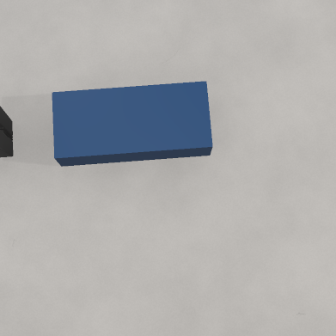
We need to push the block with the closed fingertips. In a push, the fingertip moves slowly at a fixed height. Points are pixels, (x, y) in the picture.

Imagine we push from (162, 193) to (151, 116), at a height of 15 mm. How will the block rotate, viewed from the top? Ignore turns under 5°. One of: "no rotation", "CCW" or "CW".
CCW
